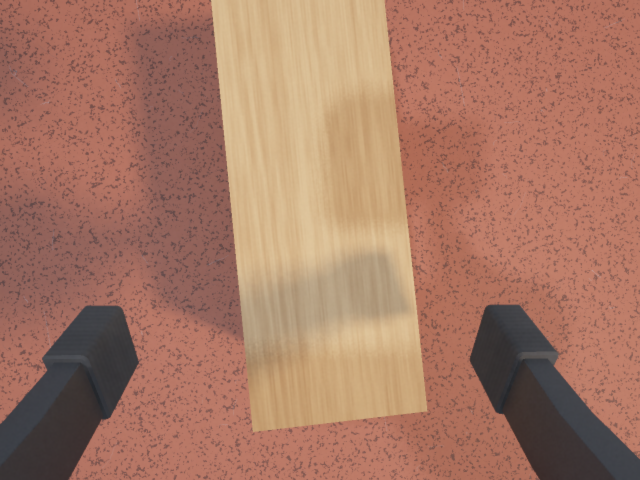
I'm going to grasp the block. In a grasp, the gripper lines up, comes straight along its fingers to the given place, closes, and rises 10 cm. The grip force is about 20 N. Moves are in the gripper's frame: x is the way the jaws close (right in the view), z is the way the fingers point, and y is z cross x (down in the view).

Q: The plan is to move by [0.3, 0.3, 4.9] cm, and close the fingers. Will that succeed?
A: Yes.
